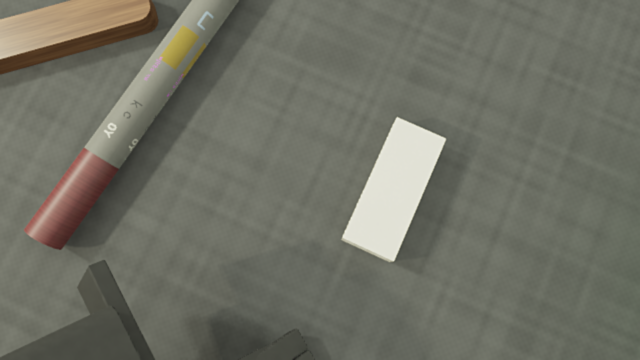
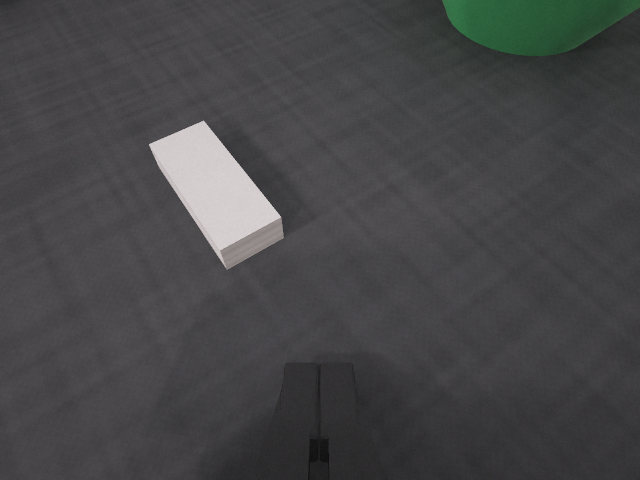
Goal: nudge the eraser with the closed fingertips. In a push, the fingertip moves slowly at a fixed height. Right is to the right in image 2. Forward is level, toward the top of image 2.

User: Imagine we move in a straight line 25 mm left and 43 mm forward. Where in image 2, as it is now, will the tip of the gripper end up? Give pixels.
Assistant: (243, 241)

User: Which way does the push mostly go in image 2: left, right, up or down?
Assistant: up

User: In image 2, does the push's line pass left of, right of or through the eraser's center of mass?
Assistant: Through it

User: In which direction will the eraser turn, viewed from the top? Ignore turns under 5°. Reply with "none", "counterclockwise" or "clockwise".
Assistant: none
